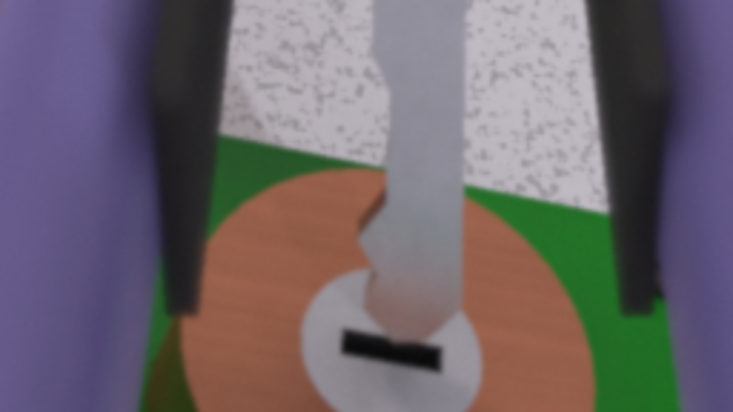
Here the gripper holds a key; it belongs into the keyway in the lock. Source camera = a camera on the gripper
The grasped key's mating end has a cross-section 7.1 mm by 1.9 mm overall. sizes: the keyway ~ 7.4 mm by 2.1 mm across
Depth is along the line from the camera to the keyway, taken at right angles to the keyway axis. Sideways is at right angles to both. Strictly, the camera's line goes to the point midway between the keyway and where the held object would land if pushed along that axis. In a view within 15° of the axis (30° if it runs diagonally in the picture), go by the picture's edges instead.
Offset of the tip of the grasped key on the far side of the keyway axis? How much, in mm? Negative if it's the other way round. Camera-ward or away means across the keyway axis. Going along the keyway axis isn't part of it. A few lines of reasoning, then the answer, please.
Lower end at (409, 332), keyway at (392, 350)
Gap along the axis ≈ 2.2 mm
Pushed straight in, it lands at (400, 348)
Its miss has a component of 6.1 px to the far side
Scale that way ≈ 12.13 px/mm
Offset = 6.1 / 12.13 = 0.5 mm
Answer: 0.5
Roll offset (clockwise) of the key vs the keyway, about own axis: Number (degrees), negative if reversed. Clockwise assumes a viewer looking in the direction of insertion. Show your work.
Across its lower end, its midline runs from (394, 332) to (424, 332)
Matched to the keyway, that would run from (394, 333) to (424, 332)
So it's rolled about 0°
Answer: 0
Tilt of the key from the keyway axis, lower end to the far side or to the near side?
Near side
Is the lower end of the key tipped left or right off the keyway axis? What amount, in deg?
Right, 22°
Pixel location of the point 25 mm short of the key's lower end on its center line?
(409, 37)
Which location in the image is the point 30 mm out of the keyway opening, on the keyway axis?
(531, 103)
